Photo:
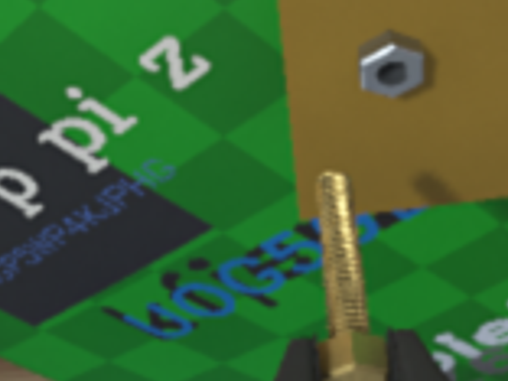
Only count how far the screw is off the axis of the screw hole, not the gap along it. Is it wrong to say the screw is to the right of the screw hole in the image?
Yes

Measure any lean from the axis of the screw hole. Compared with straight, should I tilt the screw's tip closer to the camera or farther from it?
Closer to the camera.

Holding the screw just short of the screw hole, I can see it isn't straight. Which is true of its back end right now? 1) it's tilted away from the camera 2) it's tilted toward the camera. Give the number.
2

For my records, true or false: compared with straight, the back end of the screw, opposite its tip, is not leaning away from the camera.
True
